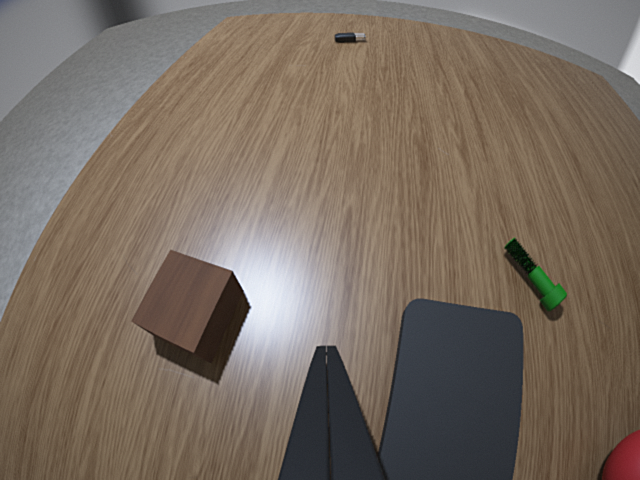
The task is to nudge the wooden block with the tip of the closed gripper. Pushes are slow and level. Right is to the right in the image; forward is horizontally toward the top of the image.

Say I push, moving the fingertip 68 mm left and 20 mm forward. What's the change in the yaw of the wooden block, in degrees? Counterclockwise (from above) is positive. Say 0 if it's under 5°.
0

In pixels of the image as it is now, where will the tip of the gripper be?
[208, 314]

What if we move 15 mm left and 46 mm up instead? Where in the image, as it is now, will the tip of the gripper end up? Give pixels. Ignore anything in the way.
[287, 325]

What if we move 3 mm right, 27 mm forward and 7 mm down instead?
[331, 308]
